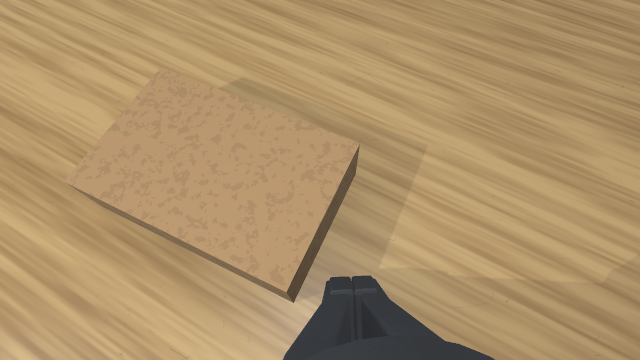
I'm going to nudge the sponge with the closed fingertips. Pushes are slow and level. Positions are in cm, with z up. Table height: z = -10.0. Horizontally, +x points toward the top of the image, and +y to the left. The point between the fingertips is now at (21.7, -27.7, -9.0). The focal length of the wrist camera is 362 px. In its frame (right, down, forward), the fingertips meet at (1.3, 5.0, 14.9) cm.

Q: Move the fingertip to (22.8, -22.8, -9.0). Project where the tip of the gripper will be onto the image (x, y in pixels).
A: (236, 274)

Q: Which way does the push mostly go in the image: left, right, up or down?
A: left

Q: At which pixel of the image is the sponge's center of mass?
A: (223, 177)

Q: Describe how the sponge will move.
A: It slides, and turns clockwise by about 20° (seen from above).

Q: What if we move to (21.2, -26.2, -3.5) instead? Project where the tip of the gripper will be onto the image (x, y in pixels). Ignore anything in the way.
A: (309, 292)

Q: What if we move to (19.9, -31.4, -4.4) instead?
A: (500, 347)
